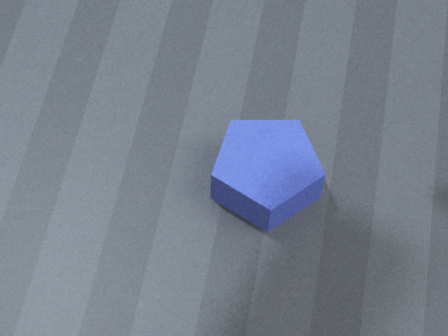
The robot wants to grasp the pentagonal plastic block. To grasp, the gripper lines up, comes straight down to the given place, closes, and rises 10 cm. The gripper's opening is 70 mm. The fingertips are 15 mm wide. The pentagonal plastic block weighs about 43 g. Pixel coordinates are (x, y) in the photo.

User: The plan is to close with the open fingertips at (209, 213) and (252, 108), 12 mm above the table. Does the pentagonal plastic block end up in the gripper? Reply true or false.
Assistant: true
